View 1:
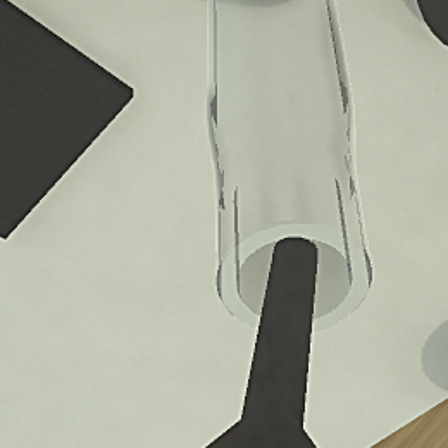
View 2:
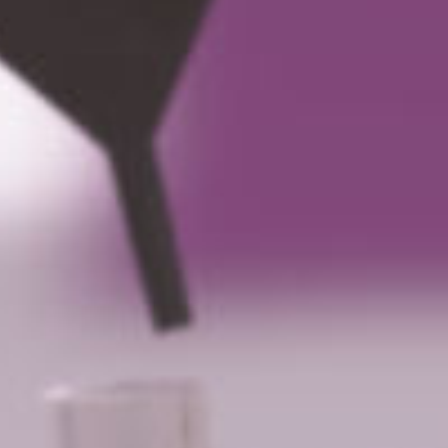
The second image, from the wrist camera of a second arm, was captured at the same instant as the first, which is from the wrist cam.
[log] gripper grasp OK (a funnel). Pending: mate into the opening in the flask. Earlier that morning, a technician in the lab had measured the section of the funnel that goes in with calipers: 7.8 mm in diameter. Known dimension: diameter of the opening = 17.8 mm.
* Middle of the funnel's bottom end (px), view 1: [295, 252]
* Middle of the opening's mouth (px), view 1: [294, 282]
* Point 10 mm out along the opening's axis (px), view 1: [298, 328]
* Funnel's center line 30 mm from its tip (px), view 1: [270, 434]
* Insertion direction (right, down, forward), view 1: [0.00, -0.75, 0.66]
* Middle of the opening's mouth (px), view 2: [124, 388]
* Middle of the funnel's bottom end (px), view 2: [175, 330]
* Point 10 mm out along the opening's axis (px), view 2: [121, 320]
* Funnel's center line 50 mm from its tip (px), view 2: [97, 18]
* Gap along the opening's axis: 7.6 mm
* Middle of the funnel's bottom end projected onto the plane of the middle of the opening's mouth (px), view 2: [177, 379]
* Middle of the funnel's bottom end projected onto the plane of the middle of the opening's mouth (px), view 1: [292, 216]

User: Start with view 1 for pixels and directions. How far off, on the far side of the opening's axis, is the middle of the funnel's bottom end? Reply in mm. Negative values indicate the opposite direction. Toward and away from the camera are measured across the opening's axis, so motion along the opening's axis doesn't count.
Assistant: -12.9

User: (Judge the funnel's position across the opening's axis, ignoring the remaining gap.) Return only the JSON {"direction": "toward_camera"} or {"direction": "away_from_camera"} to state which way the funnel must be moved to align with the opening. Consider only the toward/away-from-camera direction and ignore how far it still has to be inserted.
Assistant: {"direction": "away_from_camera"}

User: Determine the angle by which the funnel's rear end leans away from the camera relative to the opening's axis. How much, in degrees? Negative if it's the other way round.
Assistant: +6

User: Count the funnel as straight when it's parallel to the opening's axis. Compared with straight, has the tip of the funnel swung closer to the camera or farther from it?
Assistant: closer

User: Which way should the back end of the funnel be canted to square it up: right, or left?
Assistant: It should be canted right.

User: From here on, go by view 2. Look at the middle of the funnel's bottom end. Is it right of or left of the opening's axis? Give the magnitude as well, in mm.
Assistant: Right, 7.9 mm

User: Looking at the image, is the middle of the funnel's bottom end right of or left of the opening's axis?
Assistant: Right

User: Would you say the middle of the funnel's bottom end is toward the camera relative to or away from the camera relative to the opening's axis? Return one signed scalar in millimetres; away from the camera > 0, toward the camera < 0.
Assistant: +10.2

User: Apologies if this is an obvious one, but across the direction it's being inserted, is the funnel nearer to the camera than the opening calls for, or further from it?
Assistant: further
